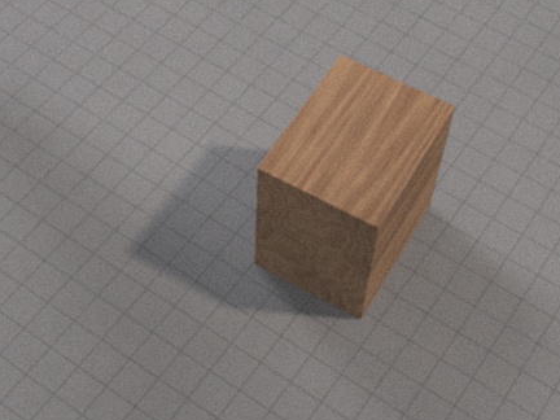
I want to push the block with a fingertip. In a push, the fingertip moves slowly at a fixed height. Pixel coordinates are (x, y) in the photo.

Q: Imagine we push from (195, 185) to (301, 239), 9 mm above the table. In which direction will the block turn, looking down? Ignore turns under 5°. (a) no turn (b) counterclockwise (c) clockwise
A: b
